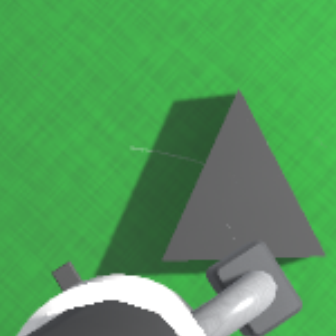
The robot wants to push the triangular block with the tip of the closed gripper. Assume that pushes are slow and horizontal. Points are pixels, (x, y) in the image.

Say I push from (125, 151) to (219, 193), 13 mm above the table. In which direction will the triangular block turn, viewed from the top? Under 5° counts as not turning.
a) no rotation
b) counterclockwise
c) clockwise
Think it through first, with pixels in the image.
In the image, it goes mostly right.
The center of mass is at (241, 201).
The push's line passes through the center of mass.
Pushing right, through the center of mass, slides it with almost no turn.
Answer: a
